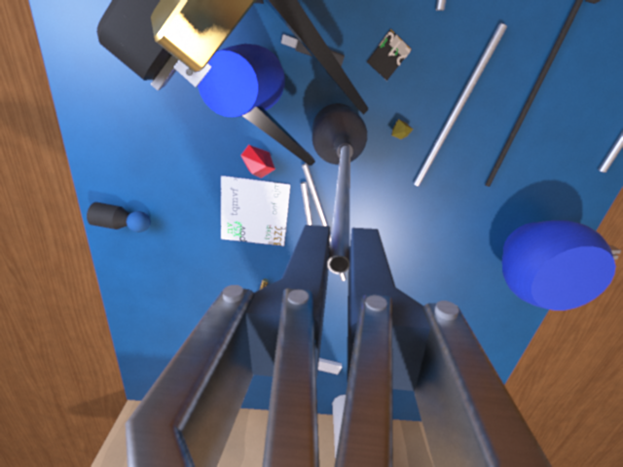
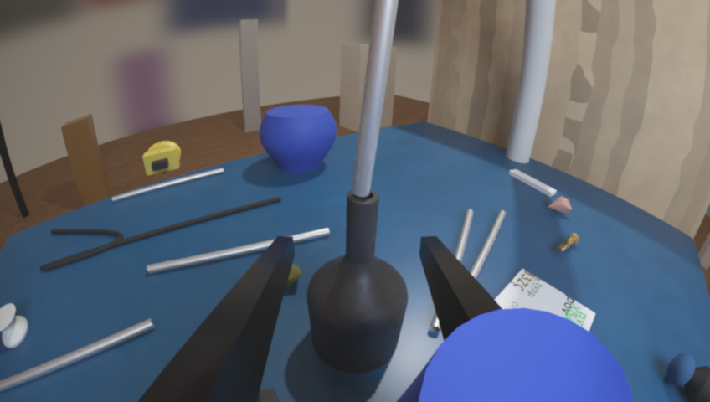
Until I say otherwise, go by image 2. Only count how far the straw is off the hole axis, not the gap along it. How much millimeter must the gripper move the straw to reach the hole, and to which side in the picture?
1 mm to the right
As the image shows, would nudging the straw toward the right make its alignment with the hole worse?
No
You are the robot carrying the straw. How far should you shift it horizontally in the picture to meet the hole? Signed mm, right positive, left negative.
+1 mm
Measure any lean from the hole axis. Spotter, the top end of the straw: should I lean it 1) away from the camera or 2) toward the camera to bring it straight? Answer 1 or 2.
1
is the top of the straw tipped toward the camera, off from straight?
yes
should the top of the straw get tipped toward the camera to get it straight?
no
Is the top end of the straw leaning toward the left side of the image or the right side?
Right side
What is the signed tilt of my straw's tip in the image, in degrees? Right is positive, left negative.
-4.4°
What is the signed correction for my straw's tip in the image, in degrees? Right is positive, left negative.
4.4°
